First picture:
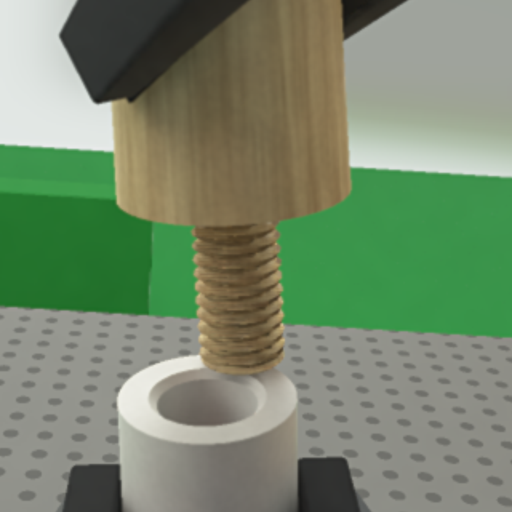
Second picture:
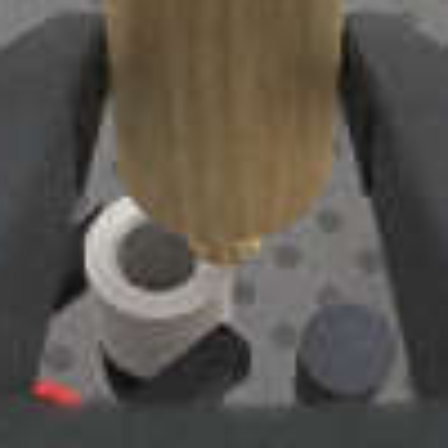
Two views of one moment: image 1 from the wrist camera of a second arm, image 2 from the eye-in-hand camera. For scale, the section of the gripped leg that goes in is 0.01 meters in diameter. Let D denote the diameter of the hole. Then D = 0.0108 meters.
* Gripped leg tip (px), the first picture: (242, 357)
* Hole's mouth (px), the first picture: (207, 395)
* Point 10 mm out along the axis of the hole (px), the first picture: (204, 307)
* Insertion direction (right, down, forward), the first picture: [0.02, 0.98, 0.19]
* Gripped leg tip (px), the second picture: (225, 235)
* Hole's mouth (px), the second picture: (157, 252)
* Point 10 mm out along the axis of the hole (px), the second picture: (154, 214)
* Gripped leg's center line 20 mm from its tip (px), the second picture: (224, 149)
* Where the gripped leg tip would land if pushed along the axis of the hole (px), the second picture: (225, 236)
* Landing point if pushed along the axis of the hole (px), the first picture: (242, 359)
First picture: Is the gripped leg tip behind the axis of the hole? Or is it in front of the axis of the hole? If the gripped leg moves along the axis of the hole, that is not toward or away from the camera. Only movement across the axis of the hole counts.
Behind
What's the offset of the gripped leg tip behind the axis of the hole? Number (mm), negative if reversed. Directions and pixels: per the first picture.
8.1
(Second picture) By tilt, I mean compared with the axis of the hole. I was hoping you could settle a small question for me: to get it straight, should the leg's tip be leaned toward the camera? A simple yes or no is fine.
No
